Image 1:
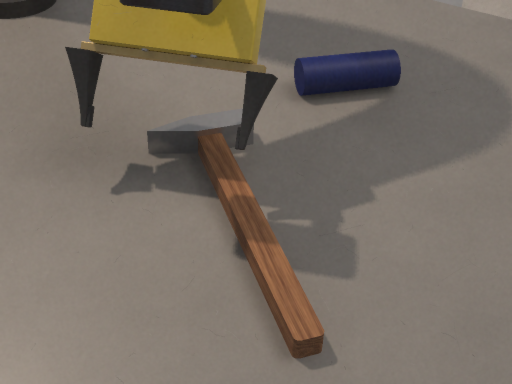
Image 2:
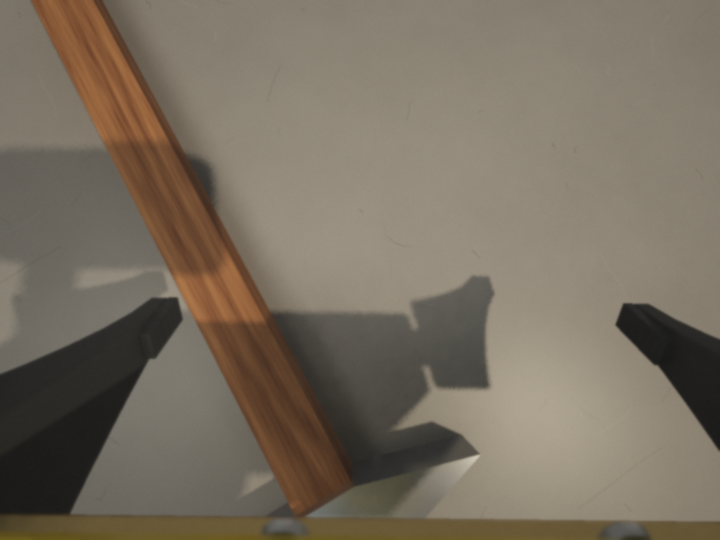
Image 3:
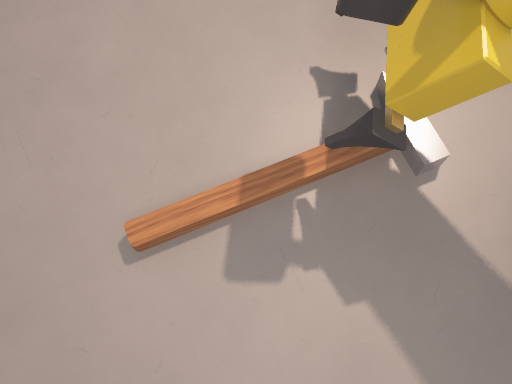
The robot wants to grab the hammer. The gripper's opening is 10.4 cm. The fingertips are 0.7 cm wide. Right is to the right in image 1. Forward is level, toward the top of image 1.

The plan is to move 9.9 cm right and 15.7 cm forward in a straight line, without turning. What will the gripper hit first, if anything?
Nothing
